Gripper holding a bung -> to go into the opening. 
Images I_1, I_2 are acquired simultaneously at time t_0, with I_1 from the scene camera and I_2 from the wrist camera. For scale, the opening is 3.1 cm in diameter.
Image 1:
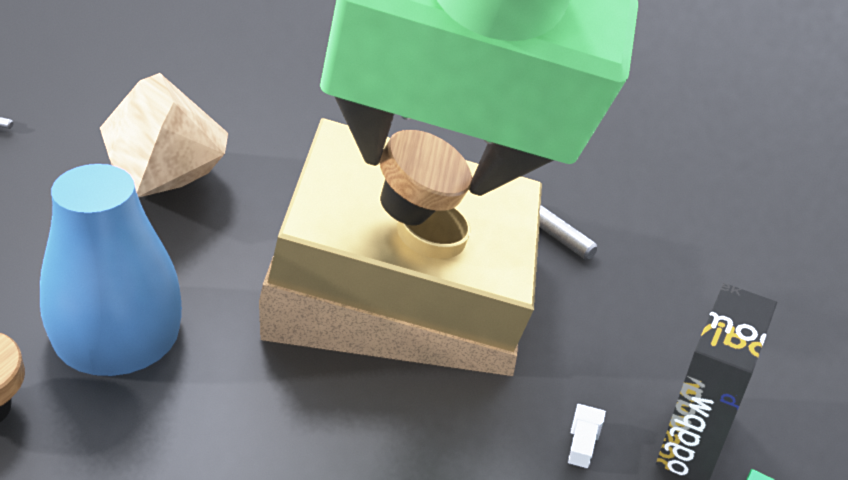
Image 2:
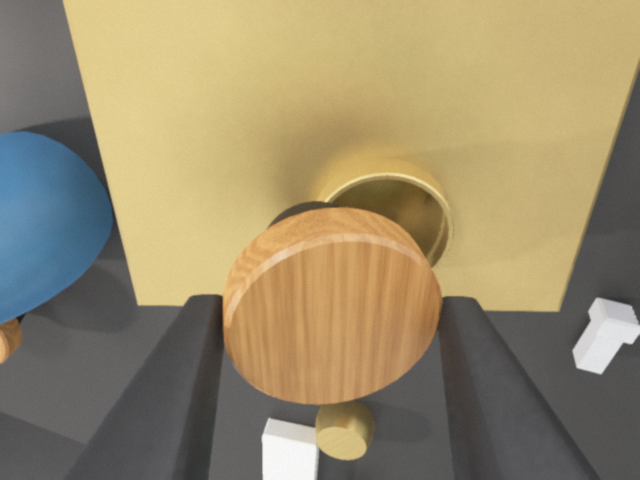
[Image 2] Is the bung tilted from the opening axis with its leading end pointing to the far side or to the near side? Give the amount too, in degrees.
0 deg

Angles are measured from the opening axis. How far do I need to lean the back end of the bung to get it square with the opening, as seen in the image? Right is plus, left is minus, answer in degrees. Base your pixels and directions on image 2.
-11°

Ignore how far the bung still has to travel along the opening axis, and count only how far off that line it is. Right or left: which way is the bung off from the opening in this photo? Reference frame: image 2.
It's off to the left.

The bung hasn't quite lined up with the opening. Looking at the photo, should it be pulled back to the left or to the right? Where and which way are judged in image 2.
It should be pulled back to the right.
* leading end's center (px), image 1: [403, 206]
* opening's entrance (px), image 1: [436, 221]
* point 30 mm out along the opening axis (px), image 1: [453, 171]
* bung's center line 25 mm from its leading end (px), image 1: [427, 168]
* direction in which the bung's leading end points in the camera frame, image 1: [-0.44, 0.66, 0.61]
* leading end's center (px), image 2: [312, 246]
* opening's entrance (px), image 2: [382, 237]
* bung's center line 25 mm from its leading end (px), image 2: [332, 315]
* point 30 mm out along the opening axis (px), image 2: [394, 323]
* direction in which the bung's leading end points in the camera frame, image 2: [-0.17, -0.54, 0.83]
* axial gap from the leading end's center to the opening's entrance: 3 mm
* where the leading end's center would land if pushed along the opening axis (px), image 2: [312, 238]
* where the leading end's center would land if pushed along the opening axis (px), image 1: [401, 211]

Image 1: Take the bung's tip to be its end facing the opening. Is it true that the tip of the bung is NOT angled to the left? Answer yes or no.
no

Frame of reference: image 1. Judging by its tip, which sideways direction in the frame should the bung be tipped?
Right
